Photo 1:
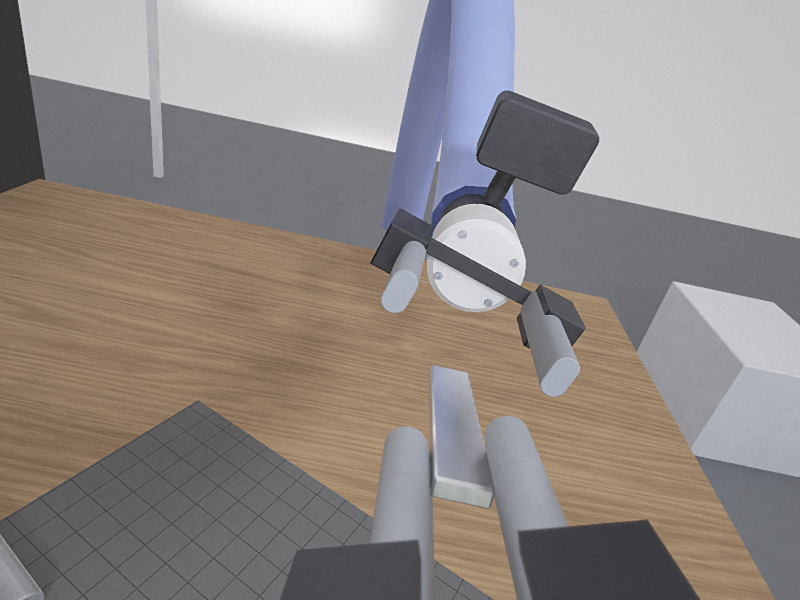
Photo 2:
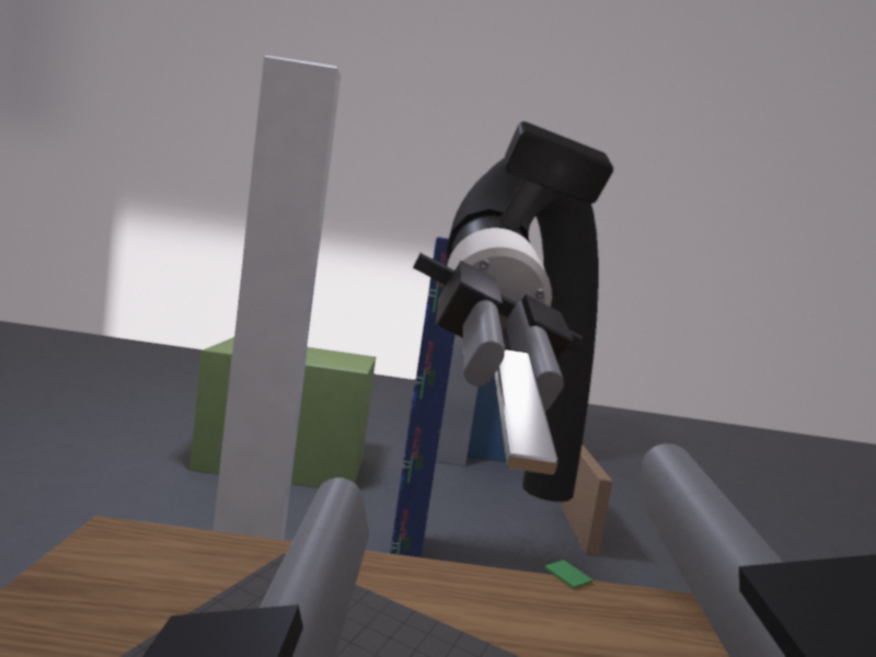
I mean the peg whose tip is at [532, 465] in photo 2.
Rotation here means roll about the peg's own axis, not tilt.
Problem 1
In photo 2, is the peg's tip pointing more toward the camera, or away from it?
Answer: Toward
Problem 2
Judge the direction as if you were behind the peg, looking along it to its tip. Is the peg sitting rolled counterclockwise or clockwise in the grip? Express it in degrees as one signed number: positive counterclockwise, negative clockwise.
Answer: -20
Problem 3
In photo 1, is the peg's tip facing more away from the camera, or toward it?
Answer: Away
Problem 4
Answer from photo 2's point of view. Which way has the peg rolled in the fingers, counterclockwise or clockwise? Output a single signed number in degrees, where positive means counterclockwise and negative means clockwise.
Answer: 20
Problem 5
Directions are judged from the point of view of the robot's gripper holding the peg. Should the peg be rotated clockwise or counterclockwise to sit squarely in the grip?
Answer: Counterclockwise
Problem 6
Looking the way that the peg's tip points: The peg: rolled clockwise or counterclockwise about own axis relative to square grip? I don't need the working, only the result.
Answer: Clockwise
